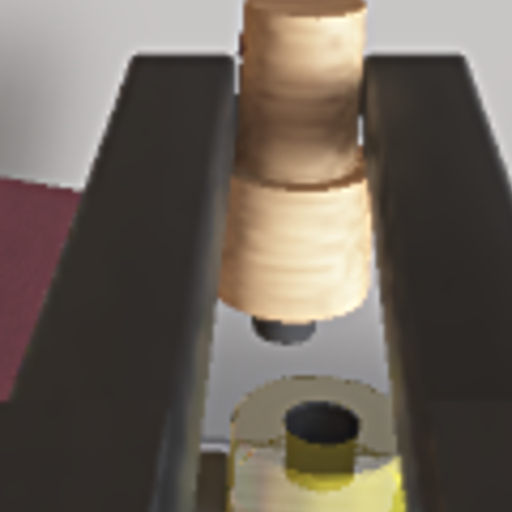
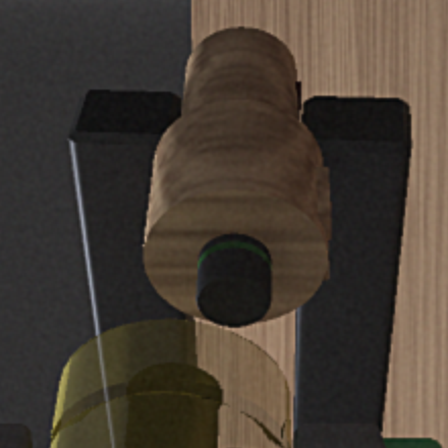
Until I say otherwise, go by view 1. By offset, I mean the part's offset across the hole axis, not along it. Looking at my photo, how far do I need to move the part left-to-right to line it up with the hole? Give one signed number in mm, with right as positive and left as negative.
+4.9 mm
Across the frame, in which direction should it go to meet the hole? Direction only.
right
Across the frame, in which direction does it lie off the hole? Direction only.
left
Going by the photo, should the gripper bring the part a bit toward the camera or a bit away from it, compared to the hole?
A bit toward the camera, 1.1 mm.
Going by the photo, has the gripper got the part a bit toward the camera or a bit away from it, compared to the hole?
A bit away from the camera, 1.1 mm.
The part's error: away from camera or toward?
Away from the camera.
